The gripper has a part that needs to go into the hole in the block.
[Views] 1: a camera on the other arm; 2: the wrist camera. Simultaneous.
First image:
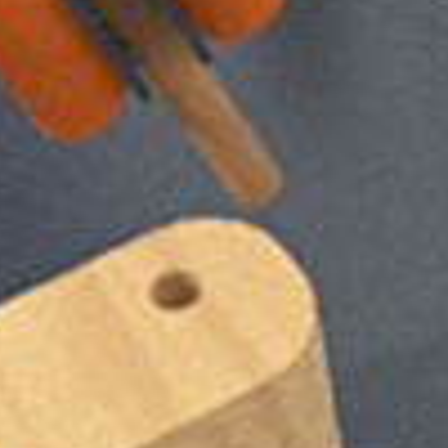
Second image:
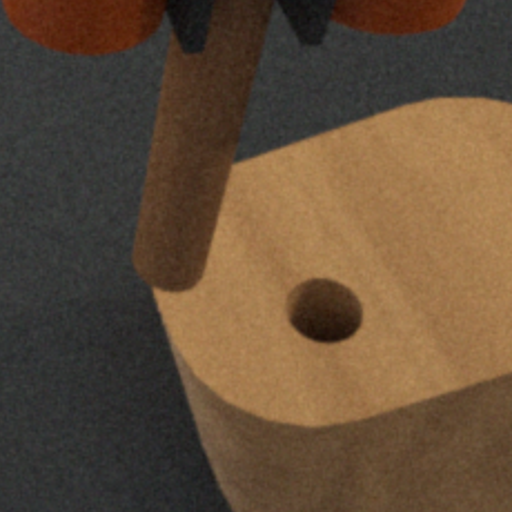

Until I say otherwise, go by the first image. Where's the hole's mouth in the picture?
[175, 290]
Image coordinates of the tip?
[257, 183]
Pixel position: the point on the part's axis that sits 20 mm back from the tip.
[187, 86]
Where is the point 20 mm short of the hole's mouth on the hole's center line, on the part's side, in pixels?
[147, 177]
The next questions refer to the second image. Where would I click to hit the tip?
[168, 261]
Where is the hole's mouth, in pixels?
[323, 309]
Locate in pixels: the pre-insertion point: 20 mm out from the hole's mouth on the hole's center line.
[308, 182]
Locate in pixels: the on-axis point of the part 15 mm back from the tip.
[192, 147]
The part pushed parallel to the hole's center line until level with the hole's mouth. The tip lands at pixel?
[189, 334]
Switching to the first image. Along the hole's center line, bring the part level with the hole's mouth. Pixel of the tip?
[270, 255]
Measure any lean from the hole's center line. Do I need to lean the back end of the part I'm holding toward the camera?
No.
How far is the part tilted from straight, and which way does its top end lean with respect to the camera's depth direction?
4.3 degrees, top end toward the camera
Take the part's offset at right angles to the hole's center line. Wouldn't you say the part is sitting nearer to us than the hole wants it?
No
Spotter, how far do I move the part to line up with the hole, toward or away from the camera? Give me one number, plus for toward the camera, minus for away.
+2 mm
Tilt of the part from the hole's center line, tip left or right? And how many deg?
Right, 16.2°
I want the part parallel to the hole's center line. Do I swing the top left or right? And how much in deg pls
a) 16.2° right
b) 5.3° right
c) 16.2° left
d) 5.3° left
a
